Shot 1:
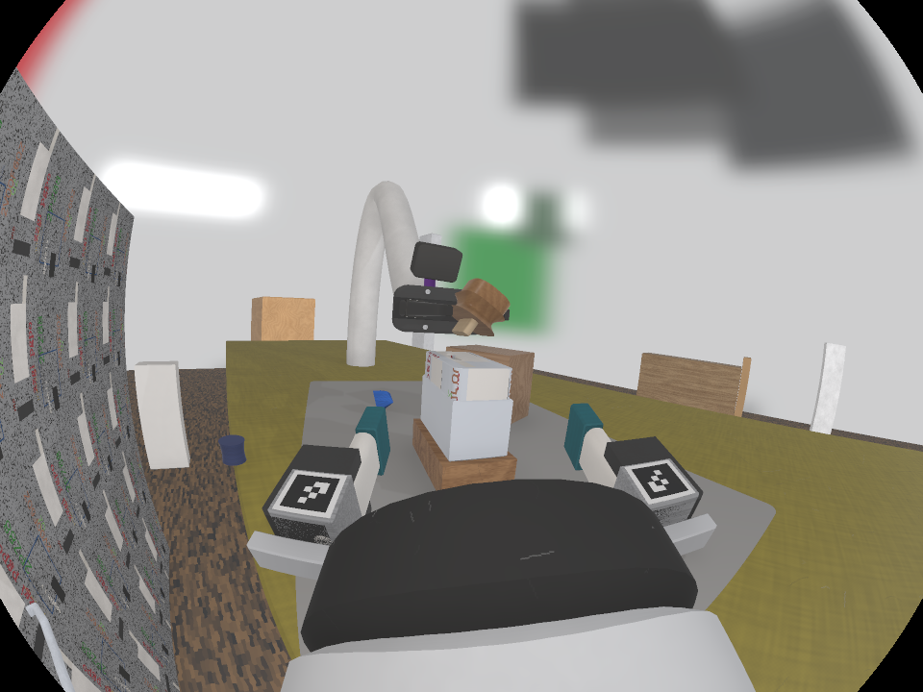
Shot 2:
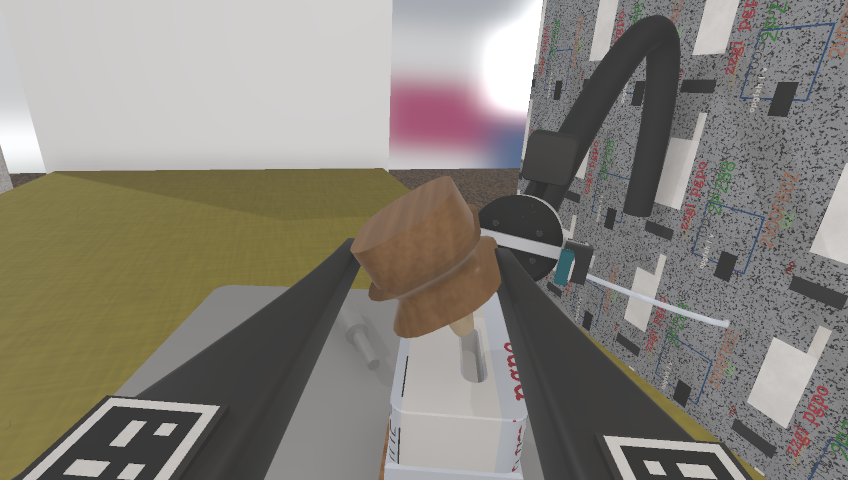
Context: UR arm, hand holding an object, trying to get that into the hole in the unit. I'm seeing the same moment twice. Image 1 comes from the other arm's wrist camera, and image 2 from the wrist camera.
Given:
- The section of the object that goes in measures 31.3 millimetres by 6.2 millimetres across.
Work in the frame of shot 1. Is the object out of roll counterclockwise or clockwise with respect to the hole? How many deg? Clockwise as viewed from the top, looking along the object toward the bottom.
Clockwise, 2°

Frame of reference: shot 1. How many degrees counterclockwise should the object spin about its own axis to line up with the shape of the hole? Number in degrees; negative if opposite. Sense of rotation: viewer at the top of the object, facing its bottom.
2

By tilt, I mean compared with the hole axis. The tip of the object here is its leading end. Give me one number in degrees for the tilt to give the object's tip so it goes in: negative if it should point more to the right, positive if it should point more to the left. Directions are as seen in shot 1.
-31°

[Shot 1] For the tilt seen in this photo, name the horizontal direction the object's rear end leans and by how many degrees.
Right, 31°

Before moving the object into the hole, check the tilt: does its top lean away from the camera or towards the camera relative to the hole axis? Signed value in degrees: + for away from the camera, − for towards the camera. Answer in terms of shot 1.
15

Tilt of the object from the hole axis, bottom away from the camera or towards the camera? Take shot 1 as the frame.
Towards

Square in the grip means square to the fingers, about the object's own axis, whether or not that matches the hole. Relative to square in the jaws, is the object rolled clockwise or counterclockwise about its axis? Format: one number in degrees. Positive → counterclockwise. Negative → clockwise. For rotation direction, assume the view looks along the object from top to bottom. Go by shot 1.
-1

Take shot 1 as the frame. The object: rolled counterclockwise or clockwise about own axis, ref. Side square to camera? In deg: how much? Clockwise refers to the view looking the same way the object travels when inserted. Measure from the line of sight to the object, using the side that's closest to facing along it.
Counterclockwise, 16°

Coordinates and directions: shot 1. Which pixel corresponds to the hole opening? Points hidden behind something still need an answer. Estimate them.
(453, 356)

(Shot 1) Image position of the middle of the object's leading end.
(459, 333)

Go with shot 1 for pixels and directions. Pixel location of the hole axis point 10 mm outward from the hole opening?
(454, 343)

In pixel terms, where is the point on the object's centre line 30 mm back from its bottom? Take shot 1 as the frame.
(482, 301)

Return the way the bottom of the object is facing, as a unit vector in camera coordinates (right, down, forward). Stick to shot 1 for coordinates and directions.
[-0.57, 0.81, -0.14]

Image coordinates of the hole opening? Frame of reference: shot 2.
(471, 349)

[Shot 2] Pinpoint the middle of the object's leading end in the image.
(464, 307)

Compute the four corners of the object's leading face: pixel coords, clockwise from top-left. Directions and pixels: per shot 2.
(455, 288), (470, 281), (474, 331), (456, 338)

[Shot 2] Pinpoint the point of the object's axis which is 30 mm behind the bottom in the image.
(416, 233)

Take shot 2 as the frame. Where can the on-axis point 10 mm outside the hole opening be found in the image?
(474, 324)

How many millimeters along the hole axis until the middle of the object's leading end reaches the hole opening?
17.0 mm

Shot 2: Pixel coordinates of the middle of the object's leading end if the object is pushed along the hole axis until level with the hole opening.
(459, 351)

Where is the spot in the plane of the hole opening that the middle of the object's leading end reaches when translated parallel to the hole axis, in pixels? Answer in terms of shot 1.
(458, 356)

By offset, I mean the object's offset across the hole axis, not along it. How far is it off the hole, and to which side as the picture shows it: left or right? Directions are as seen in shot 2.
4.0 mm to the left

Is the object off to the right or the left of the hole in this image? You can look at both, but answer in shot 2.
The left
